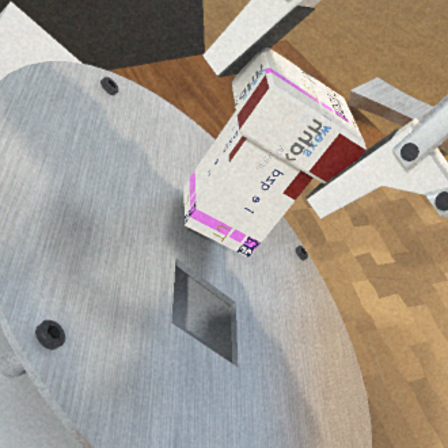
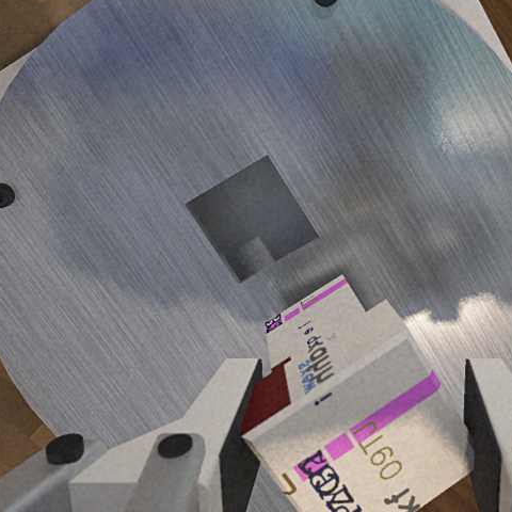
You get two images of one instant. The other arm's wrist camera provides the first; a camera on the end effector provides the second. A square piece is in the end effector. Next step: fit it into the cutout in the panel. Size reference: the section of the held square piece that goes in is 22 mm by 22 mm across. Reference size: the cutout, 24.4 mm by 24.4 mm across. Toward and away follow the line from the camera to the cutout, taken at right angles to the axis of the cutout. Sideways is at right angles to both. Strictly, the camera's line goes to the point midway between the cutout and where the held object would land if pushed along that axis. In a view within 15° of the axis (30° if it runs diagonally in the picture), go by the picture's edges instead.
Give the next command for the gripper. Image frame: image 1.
Tilt the square piece's back end 14° down in the image and 2° farther from the camera, pivoting on its tip. Shift the square piece 19.5 mm down in the image and 26.6 mm closer to the camera. Then guide it straight in.
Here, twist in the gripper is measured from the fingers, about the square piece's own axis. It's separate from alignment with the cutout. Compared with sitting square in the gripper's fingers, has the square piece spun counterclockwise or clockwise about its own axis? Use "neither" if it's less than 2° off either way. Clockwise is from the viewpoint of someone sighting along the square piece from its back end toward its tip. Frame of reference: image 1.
counterclockwise
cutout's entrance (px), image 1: (206, 311)
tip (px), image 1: (215, 220)
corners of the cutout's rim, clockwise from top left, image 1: (175, 257), (236, 302), (238, 367), (171, 322)
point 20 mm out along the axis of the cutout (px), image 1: (262, 274)
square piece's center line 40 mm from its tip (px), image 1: (295, 114)
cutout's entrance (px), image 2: (252, 221)
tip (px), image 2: (326, 333)
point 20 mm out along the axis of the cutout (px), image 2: (231, 244)
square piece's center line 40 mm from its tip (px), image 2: (363, 426)
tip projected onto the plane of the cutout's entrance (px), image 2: (328, 323)
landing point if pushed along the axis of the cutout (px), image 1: (203, 230)
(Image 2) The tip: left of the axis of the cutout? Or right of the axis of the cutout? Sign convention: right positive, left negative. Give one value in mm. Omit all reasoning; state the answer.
27.9
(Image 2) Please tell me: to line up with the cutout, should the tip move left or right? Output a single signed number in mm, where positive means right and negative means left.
-27.9
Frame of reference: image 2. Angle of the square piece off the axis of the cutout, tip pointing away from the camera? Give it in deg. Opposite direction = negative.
7
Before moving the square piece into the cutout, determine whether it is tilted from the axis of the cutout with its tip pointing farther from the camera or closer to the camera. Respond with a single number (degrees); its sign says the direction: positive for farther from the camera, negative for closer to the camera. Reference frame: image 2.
7
